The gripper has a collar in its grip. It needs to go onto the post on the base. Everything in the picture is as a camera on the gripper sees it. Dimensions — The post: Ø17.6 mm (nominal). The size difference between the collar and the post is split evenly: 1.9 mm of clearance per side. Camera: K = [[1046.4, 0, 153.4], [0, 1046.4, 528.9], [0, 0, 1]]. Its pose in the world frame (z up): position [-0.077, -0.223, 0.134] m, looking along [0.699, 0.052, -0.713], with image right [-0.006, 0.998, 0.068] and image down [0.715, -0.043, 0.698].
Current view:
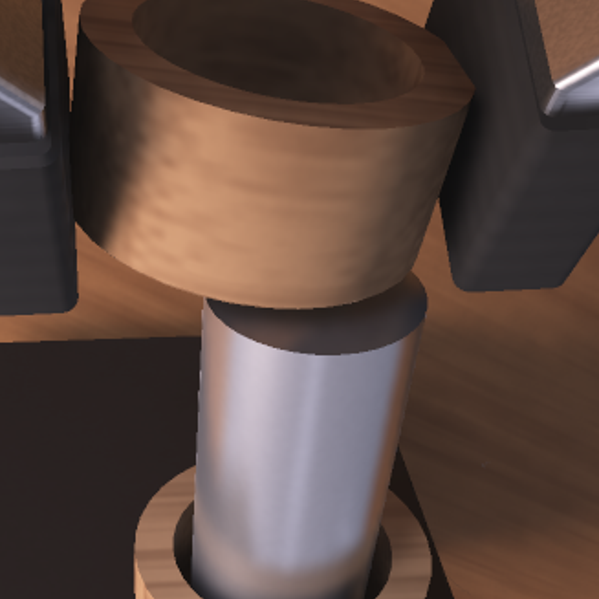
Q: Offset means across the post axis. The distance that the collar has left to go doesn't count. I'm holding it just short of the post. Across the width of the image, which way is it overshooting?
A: To the left.
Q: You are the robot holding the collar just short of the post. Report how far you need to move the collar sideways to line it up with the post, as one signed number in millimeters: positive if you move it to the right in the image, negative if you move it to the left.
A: +6.4 mm
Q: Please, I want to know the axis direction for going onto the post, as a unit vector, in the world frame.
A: [1.00, 0.00, 0.00]
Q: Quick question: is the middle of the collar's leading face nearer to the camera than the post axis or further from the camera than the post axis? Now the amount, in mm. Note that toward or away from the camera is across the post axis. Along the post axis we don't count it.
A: Further, 5.7 mm
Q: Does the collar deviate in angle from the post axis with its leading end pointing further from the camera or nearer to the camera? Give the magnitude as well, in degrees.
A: Nearer, 1°
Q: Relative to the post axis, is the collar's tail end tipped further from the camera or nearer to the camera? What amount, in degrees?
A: Further, 1°
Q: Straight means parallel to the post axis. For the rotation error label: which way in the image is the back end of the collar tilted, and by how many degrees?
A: Right, 7°
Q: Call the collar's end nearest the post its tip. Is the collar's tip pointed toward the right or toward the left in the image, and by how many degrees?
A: Toward the left, 7°
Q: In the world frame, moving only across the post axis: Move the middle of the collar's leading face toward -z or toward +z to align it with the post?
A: +z
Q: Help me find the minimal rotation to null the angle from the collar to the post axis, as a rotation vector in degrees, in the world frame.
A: [0, 0, 7]
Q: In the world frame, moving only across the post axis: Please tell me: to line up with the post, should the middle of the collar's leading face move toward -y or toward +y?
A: +y
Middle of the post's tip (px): [315, 290]
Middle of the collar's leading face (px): [242, 211]
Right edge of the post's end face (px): [427, 299]
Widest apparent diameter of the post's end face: 224 px
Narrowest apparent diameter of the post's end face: 118 px
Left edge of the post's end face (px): [204, 282]
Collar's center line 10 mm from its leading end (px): [268, 88]
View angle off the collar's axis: 64°
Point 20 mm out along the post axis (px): [349, 25]
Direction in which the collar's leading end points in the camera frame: [-0.14, 0.71, 0.69]
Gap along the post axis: 3.3 mm
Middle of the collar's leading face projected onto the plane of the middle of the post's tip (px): [239, 248]
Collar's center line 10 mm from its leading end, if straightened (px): [251, 87]
